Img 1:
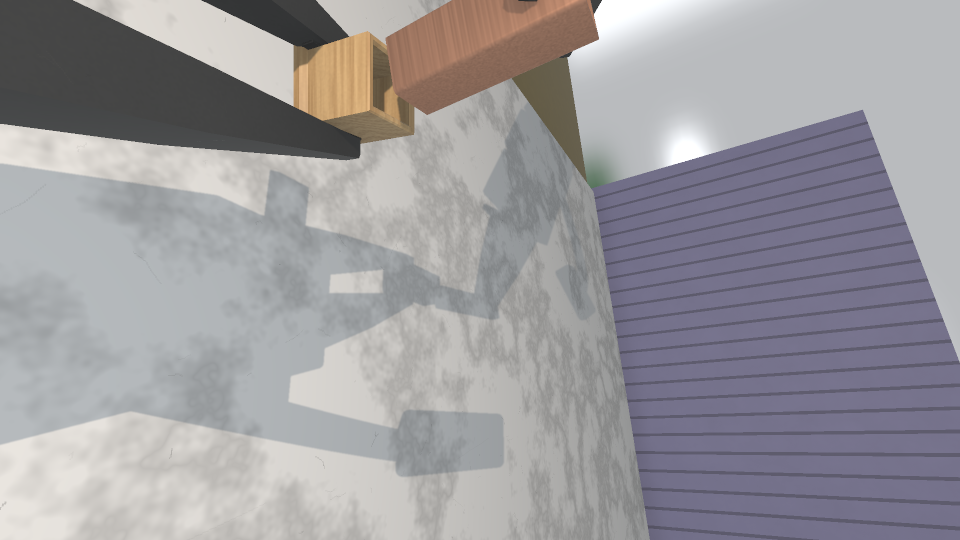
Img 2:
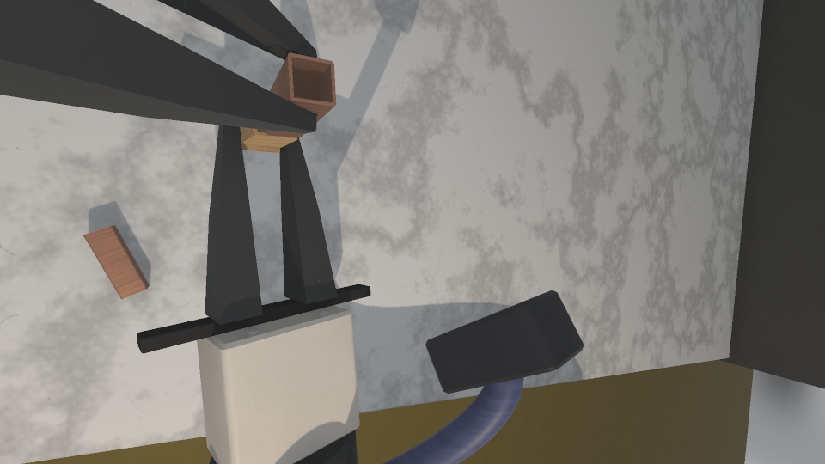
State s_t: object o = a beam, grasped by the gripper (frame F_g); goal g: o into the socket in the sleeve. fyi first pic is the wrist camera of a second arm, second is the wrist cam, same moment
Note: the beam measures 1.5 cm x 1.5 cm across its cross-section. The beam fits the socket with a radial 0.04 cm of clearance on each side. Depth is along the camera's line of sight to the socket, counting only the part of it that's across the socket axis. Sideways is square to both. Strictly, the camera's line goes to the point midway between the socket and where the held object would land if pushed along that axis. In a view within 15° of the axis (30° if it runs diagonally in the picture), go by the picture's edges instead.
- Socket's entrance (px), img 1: (393, 86)
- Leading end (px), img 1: (408, 78)
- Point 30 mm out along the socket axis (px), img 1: (495, 62)
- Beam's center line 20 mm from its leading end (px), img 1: (476, 43)
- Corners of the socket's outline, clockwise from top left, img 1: (374, 43), (410, 70), (410, 125), (374, 105)
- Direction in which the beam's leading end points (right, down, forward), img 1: [-0.88, 0.20, 0.42]
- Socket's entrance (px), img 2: (274, 114)
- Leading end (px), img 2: (283, 119)
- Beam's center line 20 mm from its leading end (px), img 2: (294, 104)
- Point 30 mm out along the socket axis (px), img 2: (305, 94)
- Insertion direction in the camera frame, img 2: [-0.68, 0.02, 0.73]
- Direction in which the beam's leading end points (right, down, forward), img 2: [-0.52, 0.00, 0.86]
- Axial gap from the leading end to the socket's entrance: 7.2 mm
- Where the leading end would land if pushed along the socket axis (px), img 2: (277, 123)
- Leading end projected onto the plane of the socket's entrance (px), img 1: (385, 83)
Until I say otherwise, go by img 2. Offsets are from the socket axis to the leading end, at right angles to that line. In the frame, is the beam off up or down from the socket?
down
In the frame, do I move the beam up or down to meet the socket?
up
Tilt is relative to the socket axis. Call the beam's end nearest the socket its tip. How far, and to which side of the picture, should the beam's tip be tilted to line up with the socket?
12° to the left
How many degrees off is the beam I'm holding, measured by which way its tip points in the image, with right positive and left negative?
12°
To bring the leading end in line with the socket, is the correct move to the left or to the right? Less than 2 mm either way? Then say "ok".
ok
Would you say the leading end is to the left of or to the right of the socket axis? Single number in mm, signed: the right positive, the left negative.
1.0
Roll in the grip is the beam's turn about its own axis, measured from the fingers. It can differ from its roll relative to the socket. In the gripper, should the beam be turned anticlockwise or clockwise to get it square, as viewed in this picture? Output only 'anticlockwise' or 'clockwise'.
clockwise
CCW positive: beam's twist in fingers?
+4°
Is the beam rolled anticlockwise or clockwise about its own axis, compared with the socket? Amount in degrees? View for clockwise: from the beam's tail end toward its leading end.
Clockwise, 2°
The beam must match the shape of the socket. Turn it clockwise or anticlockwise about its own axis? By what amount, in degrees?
Anticlockwise, 2°
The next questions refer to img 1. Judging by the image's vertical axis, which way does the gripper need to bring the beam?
Down
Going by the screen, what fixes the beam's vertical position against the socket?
Bring it lower
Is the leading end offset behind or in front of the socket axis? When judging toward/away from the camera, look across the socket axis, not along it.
In front
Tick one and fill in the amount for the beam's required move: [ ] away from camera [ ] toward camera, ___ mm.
Away from camera, 3.5 mm
